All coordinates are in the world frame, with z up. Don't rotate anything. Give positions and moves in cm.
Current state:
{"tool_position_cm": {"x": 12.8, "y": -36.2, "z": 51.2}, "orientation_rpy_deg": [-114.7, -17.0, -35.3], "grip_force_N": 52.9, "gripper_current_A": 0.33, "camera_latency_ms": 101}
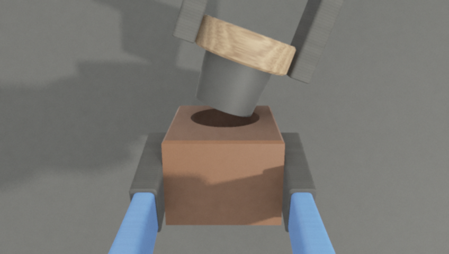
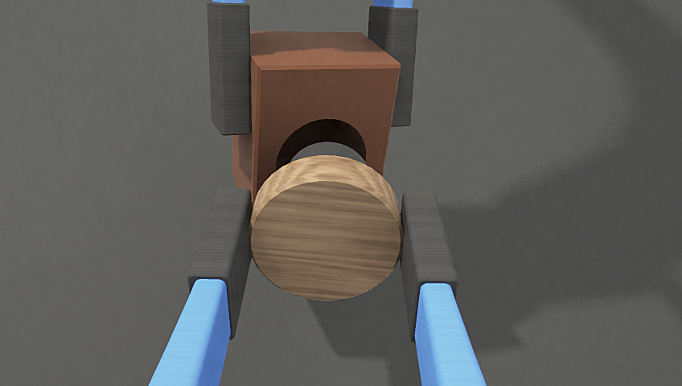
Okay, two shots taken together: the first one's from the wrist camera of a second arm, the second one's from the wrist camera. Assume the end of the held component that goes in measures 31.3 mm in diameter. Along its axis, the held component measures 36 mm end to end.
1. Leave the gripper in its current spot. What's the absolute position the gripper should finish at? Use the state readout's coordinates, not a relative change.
{"x": 12.8, "y": -36.2, "z": 51.2}
